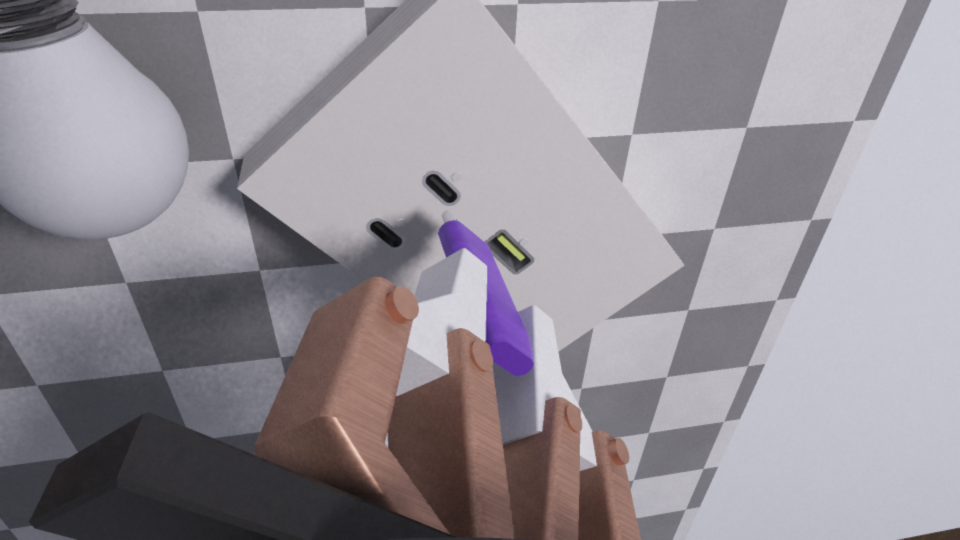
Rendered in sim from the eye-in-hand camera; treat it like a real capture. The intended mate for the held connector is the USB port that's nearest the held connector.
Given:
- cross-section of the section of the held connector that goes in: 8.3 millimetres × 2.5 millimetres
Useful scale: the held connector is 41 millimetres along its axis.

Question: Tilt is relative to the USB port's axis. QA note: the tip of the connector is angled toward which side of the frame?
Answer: Left
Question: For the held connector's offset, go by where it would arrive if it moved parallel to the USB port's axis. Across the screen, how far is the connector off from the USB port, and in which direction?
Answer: 1.1 mm to the right
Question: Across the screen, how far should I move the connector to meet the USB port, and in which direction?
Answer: 1.1 mm to the left
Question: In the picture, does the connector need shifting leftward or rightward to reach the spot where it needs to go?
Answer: It needs shifting leftward.
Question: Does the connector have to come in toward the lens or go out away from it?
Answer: in
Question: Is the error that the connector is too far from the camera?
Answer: Yes
